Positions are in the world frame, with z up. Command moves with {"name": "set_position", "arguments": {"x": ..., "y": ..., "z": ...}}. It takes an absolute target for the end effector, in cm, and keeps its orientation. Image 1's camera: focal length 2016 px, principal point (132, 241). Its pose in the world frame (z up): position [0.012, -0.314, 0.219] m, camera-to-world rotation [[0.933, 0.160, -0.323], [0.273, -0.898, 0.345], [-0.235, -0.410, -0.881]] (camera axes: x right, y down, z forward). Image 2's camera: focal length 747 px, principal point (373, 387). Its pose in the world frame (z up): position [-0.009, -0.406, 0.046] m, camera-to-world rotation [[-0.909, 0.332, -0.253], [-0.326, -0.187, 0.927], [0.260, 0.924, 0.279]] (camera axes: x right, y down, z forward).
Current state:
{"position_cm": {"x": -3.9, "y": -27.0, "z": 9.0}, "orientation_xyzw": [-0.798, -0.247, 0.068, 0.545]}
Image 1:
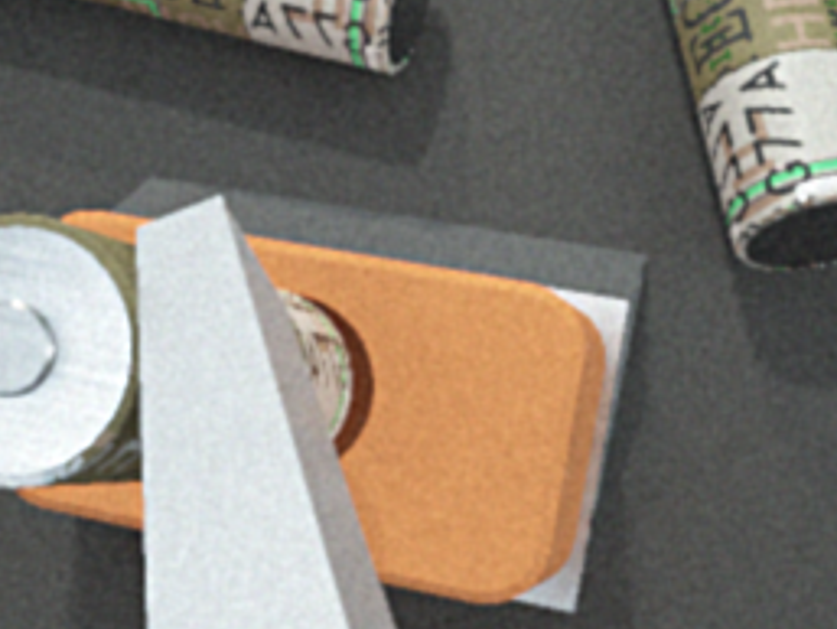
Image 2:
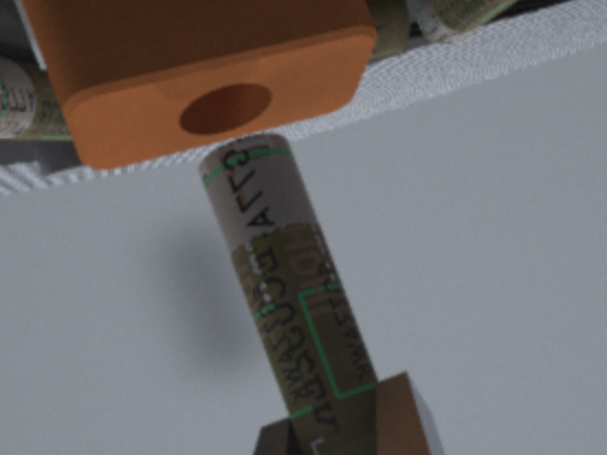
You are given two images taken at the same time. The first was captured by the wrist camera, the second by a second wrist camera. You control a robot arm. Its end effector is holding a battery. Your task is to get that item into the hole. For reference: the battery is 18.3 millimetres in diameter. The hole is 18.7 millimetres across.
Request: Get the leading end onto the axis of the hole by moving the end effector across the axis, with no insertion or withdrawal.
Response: {"name": "set_position", "arguments": {"x": -3.9, "y": -27.0, "z": 9.0}}
